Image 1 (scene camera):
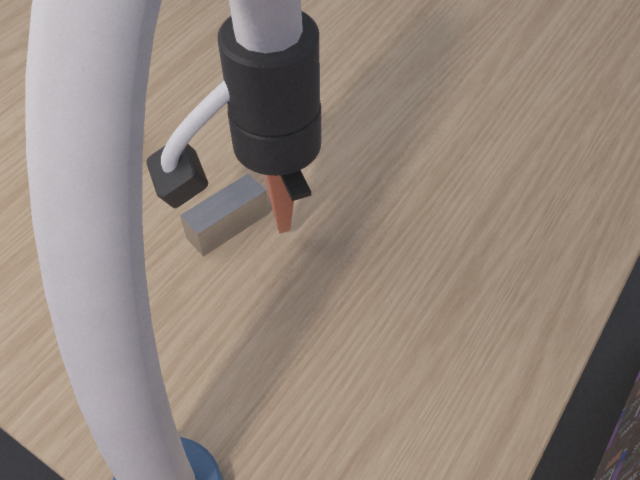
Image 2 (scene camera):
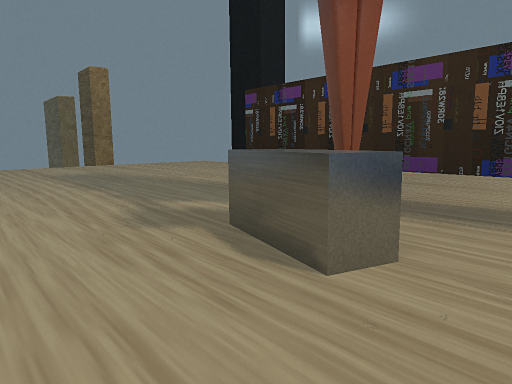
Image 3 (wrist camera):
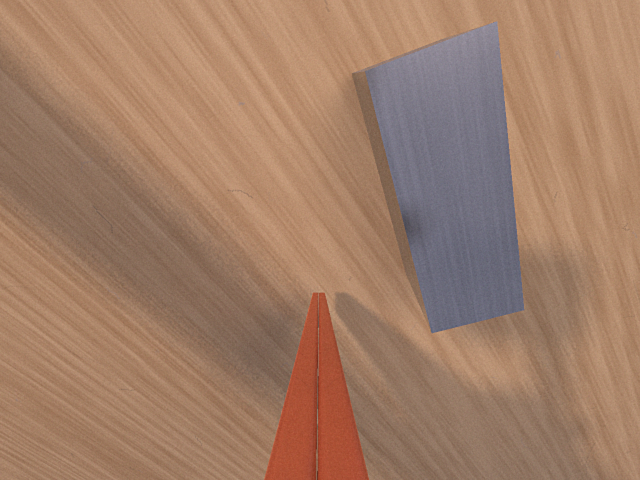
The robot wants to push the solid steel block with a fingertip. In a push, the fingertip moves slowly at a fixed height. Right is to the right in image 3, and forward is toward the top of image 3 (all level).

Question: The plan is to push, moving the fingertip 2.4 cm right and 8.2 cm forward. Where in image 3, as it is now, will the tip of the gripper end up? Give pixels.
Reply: [397, 81]

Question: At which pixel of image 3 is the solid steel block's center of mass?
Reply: [436, 189]

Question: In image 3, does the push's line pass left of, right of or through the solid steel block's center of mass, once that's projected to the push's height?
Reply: Left of it

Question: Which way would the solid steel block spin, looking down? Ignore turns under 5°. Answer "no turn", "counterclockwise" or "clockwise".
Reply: clockwise

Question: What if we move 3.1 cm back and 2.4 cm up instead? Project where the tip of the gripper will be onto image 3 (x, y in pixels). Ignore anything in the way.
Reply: [318, 406]

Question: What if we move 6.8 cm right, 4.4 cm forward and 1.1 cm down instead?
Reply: [498, 190]

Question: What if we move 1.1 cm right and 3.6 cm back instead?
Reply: [342, 367]

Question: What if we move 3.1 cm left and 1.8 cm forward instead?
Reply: [239, 263]
